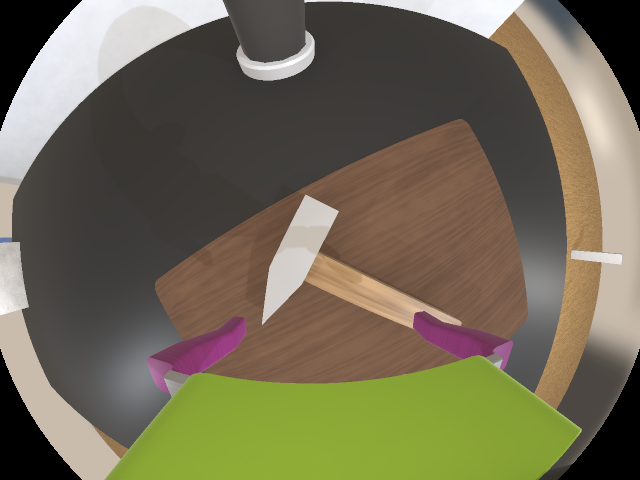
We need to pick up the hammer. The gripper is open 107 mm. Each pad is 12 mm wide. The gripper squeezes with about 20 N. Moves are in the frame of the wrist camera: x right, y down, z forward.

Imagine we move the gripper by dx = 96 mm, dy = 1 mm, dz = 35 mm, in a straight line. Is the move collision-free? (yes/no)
yes

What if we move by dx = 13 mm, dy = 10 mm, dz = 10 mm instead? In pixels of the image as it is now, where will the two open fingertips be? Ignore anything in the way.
[269, 334] and [421, 326]

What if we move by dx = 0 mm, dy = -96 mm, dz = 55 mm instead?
[266, 190] and [389, 191]

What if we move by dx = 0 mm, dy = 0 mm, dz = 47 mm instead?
[264, 304] and [391, 302]
